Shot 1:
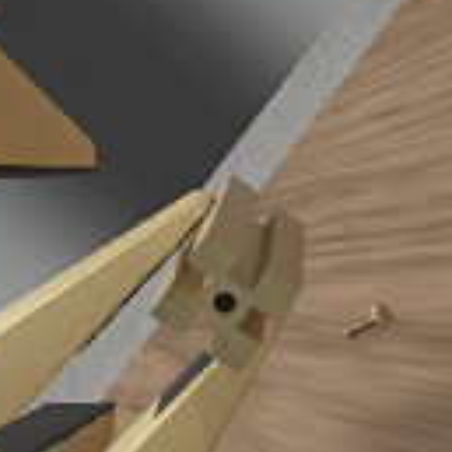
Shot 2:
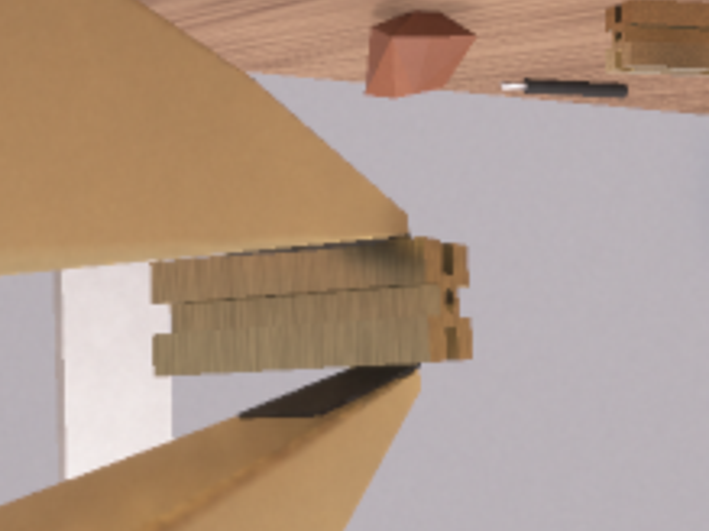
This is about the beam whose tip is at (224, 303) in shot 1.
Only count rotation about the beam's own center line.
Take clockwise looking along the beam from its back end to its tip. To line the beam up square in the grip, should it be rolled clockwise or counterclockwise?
Counterclockwise

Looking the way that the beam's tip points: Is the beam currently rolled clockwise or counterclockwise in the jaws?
Clockwise

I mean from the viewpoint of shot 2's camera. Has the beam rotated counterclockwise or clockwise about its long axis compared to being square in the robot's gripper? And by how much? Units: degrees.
7° clockwise
